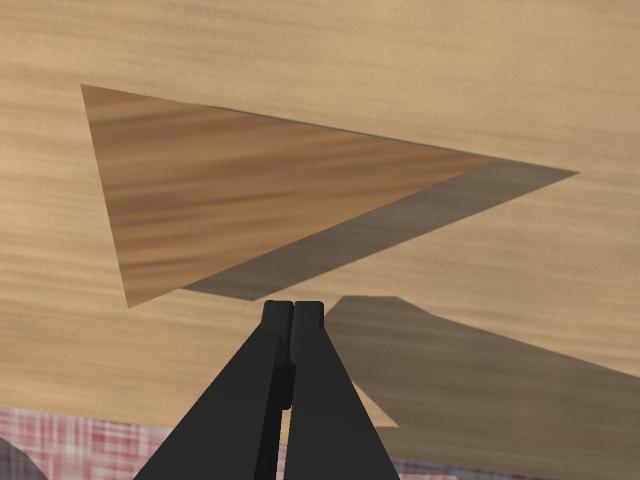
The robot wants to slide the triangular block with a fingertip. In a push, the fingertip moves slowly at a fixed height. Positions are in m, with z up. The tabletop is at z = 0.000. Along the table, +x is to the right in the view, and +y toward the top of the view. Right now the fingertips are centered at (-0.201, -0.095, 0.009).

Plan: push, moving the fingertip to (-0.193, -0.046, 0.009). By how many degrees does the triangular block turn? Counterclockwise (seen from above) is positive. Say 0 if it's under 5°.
38

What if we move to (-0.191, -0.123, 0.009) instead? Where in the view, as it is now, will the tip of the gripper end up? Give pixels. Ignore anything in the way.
(332, 422)
